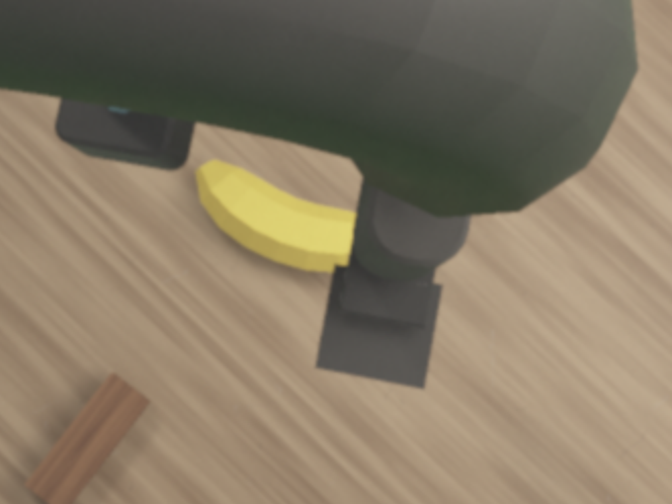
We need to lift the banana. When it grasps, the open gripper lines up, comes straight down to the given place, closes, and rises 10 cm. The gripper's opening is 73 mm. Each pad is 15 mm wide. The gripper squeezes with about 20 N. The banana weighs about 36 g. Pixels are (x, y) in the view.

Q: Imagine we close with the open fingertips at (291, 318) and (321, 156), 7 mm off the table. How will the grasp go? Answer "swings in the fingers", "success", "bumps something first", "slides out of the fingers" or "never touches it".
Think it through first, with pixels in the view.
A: Way in: clear.
The fingers overlap it by 18 mm from their tips.
Width at the pads: 29 mm
Once gripped, the pads press on it head-on.
Weight: about 36 g
Center of mass: (288, 223), 11 mm horizontally from the middle of where it's gripped
The pads can hold that.
Answer: success
